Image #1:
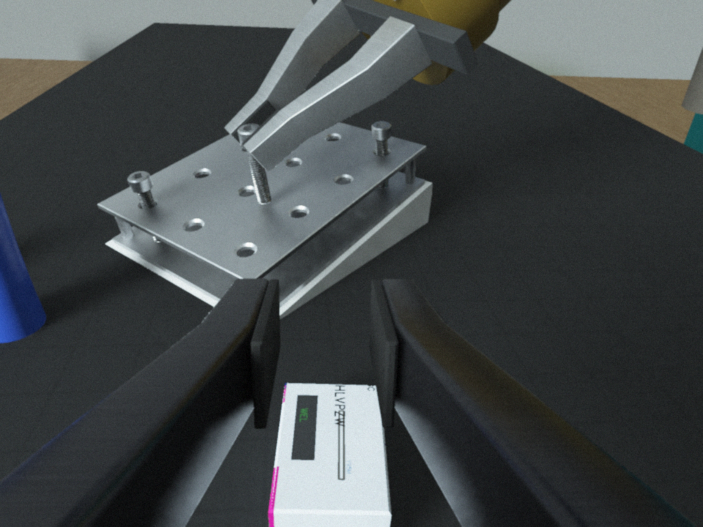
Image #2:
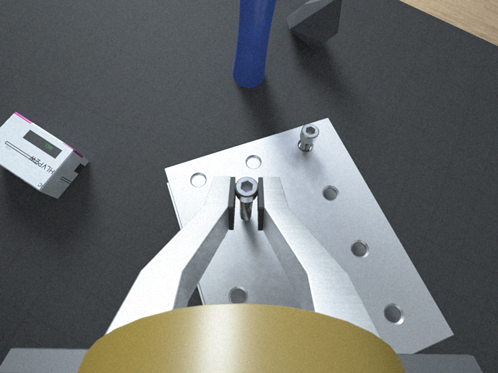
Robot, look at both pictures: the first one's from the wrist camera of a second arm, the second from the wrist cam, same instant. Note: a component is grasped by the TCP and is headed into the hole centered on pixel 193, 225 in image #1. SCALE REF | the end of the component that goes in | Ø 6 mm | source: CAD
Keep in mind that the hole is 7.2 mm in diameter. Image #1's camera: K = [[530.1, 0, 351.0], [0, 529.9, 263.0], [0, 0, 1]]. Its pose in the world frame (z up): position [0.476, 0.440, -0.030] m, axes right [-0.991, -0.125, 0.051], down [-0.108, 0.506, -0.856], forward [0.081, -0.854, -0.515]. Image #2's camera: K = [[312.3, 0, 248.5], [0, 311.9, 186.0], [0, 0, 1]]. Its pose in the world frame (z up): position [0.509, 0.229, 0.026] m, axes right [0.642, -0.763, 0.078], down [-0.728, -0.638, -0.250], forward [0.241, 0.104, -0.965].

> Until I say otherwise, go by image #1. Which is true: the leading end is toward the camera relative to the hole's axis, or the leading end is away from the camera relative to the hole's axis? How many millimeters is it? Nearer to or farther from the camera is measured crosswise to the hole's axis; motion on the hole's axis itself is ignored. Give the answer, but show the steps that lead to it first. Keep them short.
Image #1: leading end at [264, 200], hole at [193, 225]
Image #2: leading end at [245, 215], hole at [253, 161]
Let g be the gap along the axis, d the offset away from image #1's camera, and s the offset to the right in image #1
s ≈ 31.0 mm
In image #1 it looks 2.4 mm out along the axis: 0.84 g + 0.53 d - 0.04 s = 2.4
In image #2 it looks -2.4 mm across the axis (right is positive): 0.98 d - 0.2 s = -2.4
Solving: g = 1.9 mm, d = 3.9 mm
=> 3.9 mm away
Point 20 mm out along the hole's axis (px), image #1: [180, 183]
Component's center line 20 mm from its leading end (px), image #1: [255, 159]
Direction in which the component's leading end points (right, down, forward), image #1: [0.08, 0.77, 0.63]
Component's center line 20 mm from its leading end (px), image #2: [246, 199]
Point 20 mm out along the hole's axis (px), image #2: [254, 141]
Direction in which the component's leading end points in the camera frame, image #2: [-0.02, 0.43, 0.90]
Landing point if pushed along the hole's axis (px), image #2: [245, 216]
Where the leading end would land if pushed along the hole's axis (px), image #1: [265, 204]
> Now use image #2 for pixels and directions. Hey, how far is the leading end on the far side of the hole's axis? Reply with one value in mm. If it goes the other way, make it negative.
-31.1
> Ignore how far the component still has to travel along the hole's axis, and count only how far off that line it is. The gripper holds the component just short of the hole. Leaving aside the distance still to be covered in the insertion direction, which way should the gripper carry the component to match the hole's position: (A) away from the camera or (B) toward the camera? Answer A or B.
A
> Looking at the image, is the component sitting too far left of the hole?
Yes
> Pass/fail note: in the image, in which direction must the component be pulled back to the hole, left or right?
Right
